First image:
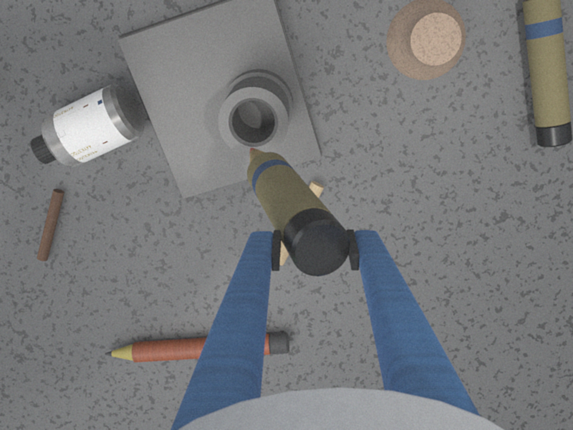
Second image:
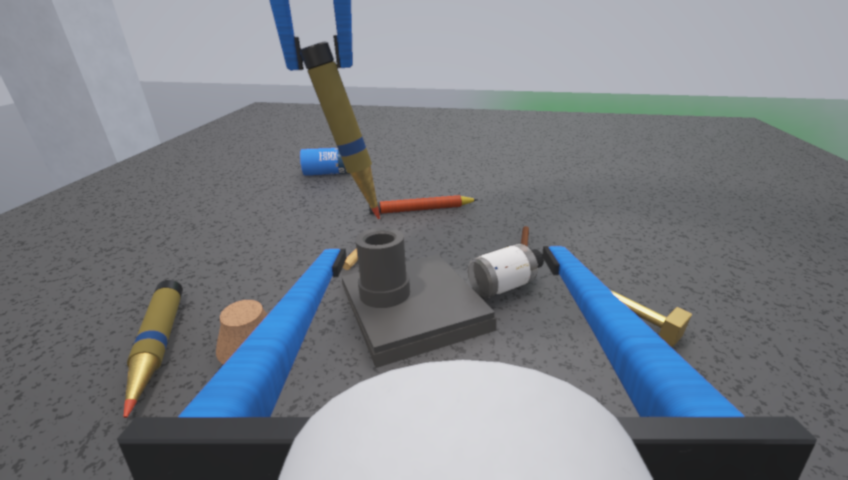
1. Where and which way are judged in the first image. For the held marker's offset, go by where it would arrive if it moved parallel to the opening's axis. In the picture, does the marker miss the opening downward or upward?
It misses downward in the picture.
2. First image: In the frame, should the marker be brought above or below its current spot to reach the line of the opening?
Above
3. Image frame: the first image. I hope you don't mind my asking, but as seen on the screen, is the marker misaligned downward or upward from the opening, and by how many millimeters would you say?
Downward, 10.3 mm
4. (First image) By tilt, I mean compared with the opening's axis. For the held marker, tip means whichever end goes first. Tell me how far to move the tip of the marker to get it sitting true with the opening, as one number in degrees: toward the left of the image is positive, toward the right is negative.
-14°
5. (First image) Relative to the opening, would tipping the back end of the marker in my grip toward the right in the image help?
No
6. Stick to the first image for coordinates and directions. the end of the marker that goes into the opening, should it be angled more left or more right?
right
